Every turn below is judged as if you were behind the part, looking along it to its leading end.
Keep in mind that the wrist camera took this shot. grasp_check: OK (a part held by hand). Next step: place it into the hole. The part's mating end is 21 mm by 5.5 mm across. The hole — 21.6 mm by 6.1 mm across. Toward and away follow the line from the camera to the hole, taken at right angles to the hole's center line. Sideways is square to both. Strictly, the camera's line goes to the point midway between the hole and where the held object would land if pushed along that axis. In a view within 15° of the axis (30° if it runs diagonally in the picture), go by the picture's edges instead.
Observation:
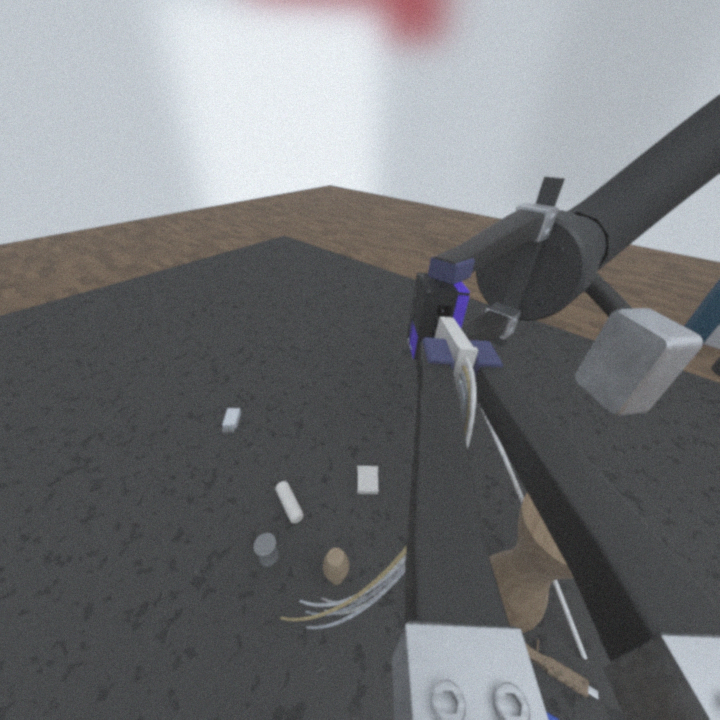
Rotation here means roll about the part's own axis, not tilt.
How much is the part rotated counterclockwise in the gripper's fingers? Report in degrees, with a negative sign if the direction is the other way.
-2

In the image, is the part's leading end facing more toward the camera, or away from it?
Away
